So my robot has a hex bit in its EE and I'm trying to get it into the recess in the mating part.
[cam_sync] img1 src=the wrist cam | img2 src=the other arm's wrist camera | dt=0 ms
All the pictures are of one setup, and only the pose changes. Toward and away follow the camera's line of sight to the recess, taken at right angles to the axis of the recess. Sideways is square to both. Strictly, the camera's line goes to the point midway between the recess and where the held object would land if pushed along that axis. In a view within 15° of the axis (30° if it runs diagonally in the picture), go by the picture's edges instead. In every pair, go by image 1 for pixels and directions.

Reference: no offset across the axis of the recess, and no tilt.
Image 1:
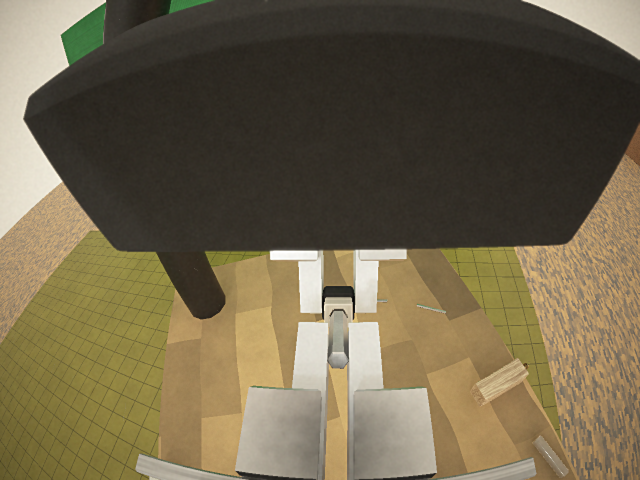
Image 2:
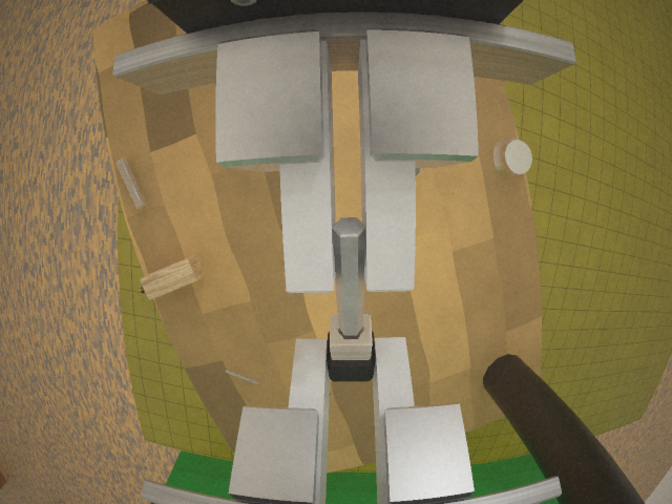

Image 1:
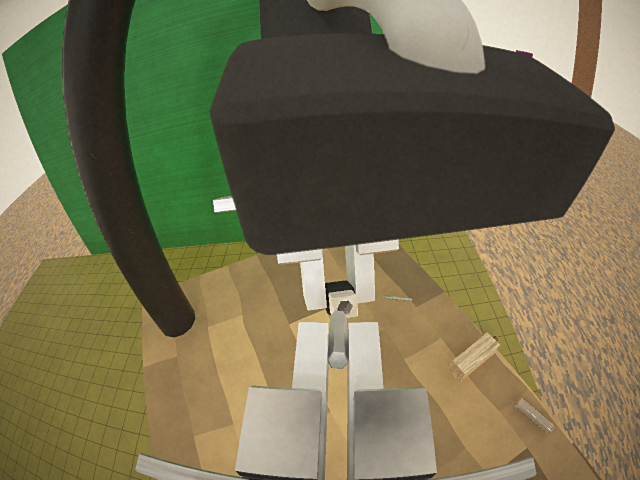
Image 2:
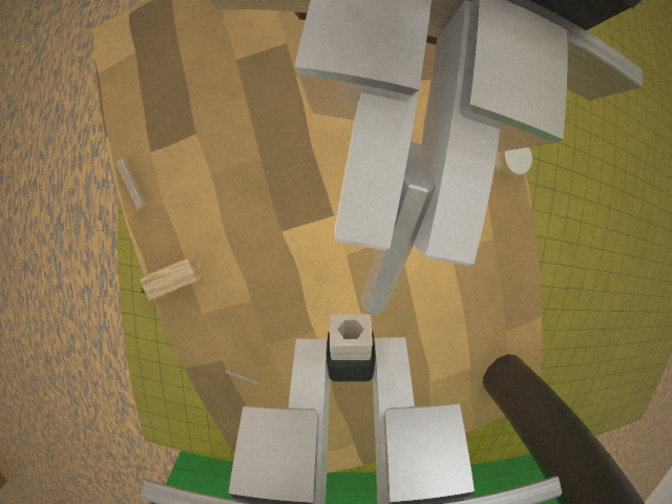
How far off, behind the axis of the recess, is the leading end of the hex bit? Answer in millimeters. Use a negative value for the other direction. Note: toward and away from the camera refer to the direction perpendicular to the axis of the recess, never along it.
-3.4

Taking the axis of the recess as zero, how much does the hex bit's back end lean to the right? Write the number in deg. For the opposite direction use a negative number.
-10
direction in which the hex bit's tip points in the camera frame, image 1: [0.06, -0.14, 0.99]
